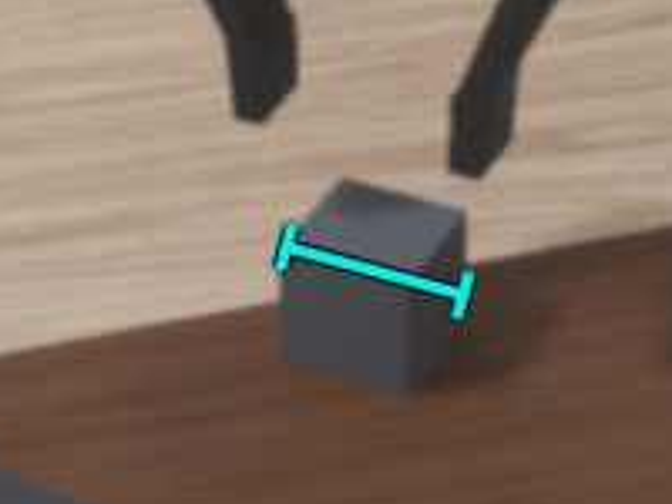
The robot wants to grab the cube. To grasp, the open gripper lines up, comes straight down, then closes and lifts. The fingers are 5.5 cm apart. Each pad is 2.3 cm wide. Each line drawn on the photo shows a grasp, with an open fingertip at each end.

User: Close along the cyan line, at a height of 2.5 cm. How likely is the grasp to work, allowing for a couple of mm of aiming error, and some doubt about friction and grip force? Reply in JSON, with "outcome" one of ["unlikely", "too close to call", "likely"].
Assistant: {"outcome": "likely"}
